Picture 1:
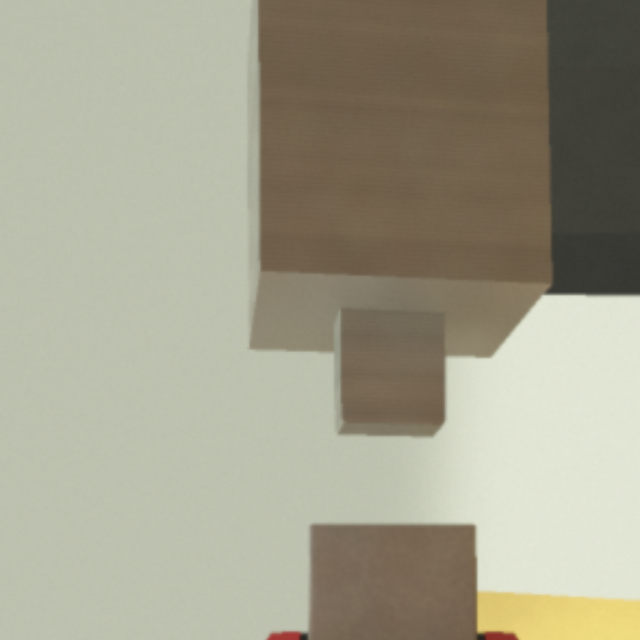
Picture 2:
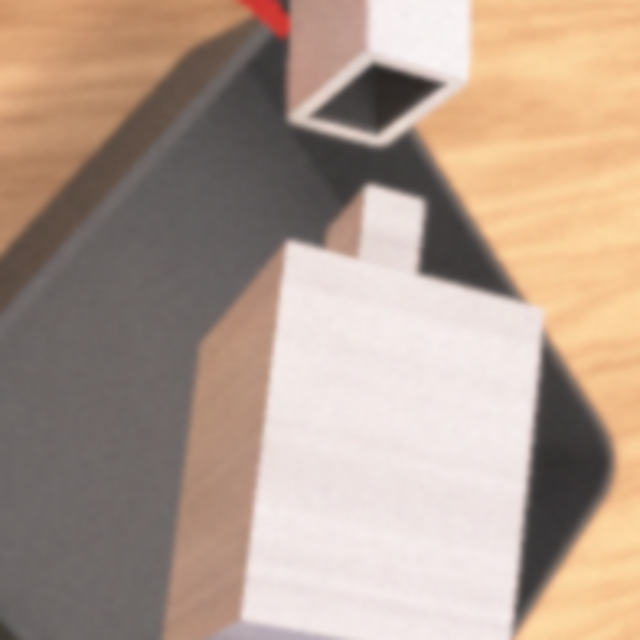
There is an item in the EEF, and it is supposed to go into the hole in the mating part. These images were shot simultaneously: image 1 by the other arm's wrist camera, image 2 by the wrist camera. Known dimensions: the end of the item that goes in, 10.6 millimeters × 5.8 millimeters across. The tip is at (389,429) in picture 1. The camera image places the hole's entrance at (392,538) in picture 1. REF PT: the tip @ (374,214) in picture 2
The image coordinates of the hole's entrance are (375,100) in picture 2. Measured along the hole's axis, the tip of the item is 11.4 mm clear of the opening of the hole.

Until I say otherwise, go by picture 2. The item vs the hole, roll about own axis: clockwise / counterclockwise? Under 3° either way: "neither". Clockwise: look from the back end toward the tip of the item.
Counterclockwise
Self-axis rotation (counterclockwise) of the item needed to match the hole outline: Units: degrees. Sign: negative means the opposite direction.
-9
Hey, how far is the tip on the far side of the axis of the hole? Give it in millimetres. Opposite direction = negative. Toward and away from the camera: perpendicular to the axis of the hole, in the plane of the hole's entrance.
-0.2
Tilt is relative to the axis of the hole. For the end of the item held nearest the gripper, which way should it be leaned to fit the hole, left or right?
right
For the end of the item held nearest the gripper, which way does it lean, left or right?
left
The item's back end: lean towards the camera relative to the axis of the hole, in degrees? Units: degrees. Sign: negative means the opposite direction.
4
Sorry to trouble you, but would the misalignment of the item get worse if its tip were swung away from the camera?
Yes
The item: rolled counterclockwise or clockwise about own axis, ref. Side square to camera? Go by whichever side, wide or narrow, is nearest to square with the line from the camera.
Clockwise
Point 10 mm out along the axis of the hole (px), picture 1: (392,442)
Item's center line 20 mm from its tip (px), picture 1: (387,237)
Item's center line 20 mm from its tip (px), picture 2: (351,414)
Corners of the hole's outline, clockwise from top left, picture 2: (312,116), (375,64), (440,84), (375,133)
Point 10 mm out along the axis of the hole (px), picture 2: (373,201)
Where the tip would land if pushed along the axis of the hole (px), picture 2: (377,99)
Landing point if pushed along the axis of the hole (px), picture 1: (389,538)
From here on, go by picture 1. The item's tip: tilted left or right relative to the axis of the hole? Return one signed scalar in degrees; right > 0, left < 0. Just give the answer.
1
